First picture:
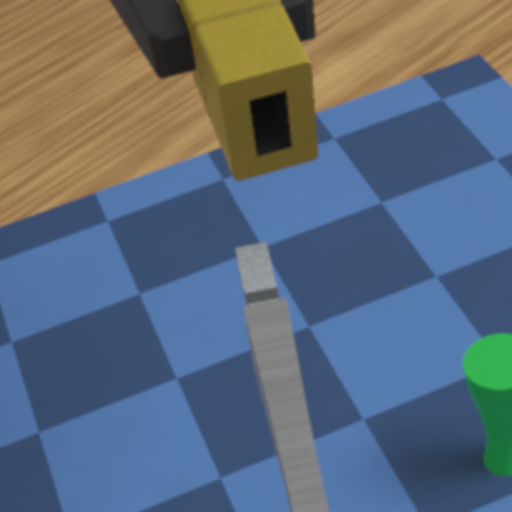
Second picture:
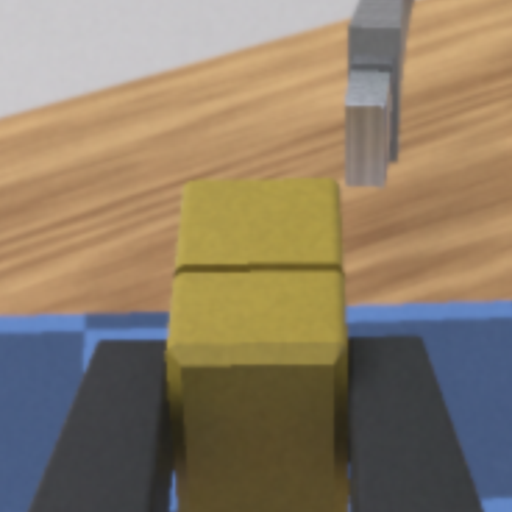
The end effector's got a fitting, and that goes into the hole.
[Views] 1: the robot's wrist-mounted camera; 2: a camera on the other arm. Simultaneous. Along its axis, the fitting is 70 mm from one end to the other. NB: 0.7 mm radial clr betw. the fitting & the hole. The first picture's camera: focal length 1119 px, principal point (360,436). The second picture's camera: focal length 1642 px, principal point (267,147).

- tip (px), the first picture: (253,265)
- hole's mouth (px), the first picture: (271,124)
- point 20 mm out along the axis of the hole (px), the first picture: (315,223)
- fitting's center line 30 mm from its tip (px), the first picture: (297,460)
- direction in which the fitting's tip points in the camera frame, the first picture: [-0.22, -0.87, 0.45]
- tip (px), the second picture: (364,146)
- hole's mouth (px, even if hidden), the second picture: (264,270)
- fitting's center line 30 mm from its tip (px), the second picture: (385,27)
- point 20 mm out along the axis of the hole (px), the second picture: (266,154)
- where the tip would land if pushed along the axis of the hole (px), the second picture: (374,279)
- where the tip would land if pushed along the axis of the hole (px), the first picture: (207,148)
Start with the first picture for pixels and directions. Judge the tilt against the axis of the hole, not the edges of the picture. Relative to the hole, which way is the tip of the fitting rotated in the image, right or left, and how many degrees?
Right, 7 degrees
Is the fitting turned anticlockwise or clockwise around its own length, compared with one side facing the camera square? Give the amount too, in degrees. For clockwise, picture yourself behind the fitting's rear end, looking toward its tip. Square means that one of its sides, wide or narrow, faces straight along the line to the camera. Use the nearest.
clockwise, 2 degrees
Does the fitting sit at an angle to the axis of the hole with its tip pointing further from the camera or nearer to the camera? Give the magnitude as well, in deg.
nearer, 2 degrees
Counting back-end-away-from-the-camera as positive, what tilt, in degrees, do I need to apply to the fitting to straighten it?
-2 degrees
